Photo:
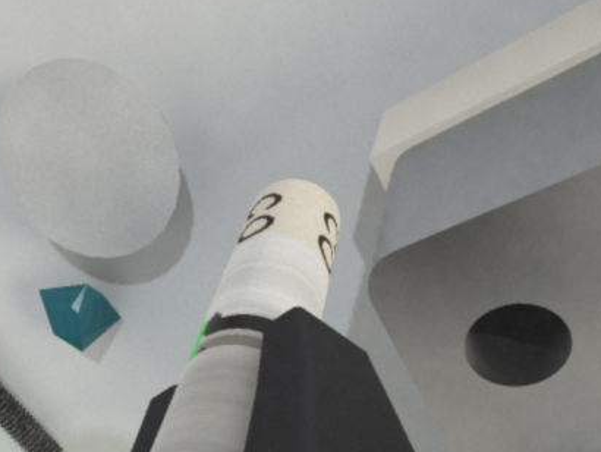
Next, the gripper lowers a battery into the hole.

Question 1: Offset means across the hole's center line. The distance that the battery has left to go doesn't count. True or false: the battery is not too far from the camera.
True
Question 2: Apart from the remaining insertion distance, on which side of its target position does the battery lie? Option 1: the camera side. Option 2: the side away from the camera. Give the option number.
1
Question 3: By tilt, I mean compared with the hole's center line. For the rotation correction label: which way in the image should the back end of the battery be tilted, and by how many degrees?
Left, 2°
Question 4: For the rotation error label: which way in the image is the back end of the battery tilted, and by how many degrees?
Right, 2°
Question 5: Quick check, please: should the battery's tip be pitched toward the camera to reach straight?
No
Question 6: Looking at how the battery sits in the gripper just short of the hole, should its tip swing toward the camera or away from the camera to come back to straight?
Its tip should swing 7° away from the camera.
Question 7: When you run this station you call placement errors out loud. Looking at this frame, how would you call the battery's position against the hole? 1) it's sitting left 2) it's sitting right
1
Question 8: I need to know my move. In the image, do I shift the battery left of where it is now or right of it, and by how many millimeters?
Right of it, 26 mm
